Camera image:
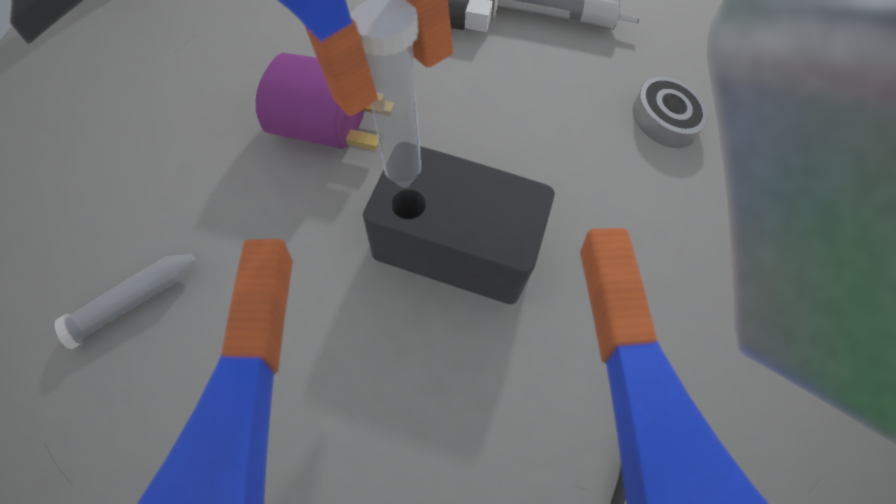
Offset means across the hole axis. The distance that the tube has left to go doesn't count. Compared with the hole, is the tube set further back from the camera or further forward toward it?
Further back
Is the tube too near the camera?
No
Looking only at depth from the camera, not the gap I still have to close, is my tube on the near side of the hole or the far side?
It's on the far side.
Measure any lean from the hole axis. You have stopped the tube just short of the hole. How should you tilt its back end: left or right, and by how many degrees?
Right, 2°
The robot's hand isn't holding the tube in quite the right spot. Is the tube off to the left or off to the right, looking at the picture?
It's off to the left.
